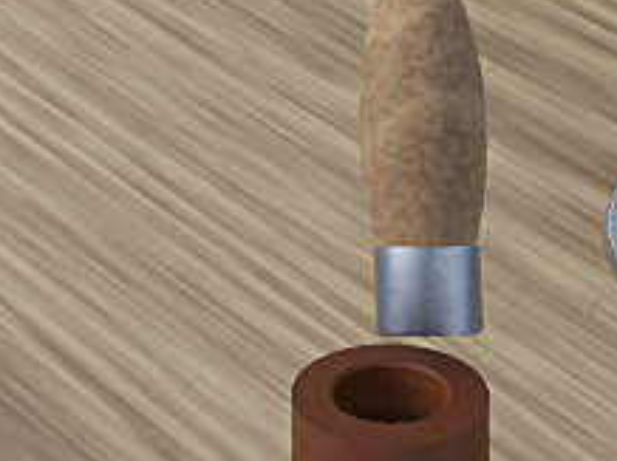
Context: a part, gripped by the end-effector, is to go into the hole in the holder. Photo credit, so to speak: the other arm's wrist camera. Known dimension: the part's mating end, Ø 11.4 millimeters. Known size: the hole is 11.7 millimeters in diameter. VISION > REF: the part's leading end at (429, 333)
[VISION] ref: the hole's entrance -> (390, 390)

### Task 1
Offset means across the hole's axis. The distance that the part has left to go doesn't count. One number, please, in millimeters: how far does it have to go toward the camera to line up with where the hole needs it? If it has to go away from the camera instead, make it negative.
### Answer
+3.8 mm
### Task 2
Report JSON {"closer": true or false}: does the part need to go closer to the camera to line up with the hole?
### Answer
{"closer": true}
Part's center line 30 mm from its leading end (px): (420, 50)
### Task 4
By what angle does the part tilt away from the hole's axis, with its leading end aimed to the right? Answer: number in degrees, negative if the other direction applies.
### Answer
2
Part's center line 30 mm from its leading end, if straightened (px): (430, 51)
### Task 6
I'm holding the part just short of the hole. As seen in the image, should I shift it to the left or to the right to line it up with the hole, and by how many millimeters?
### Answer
To the left, 4.1 mm
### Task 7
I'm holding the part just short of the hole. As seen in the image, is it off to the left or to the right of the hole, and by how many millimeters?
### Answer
To the right, 4.1 mm
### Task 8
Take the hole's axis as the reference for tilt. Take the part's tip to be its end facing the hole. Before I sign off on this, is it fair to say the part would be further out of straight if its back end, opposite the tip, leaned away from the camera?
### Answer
Yes
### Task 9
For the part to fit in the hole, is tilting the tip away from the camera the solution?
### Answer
Yes
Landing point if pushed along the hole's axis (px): (429, 372)
